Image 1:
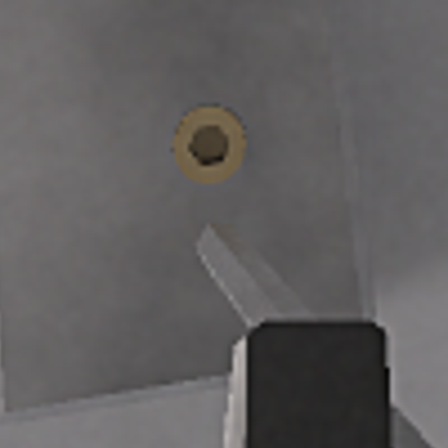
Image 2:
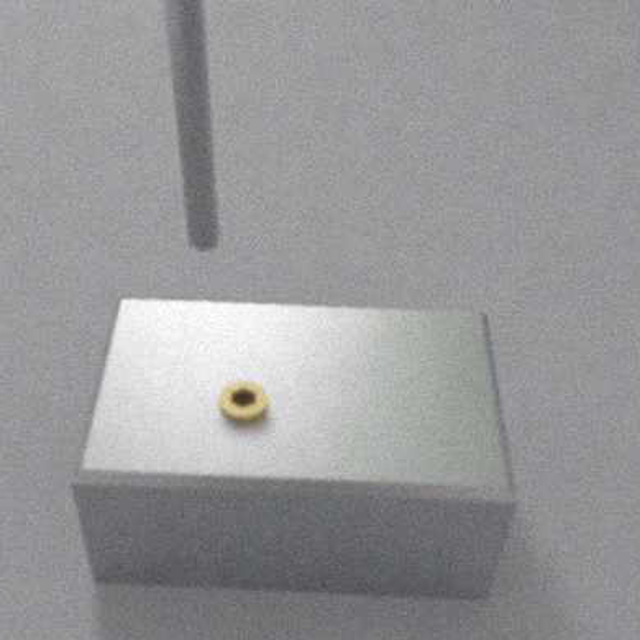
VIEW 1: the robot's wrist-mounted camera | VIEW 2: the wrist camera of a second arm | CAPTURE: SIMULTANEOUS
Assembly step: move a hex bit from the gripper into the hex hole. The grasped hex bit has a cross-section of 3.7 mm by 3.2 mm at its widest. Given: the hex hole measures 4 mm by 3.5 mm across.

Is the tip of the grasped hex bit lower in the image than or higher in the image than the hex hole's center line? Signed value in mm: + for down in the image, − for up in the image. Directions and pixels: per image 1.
4.2

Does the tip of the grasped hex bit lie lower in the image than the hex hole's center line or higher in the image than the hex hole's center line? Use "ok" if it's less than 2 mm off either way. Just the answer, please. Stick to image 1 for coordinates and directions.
lower

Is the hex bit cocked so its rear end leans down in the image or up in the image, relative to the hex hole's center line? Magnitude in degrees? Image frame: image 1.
1 degree up

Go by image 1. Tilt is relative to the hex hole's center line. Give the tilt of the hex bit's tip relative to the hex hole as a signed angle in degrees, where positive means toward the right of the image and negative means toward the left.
-7°

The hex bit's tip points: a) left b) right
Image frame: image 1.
a
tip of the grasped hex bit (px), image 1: [218, 244]
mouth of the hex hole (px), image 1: [209, 145]
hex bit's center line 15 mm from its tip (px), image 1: [247, 281]
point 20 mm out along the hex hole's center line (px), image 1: [213, 177]
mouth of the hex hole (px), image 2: [243, 397]
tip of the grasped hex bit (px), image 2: [204, 242]
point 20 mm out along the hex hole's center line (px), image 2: [240, 284]
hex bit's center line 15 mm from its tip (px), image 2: [195, 138]
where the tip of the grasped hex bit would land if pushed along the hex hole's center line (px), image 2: [213, 395]
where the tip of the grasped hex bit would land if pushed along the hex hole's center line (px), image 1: [212, 192]

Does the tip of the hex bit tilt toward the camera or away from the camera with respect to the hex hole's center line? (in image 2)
away

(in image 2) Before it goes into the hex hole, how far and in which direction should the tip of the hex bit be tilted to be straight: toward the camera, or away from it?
7° toward the camera
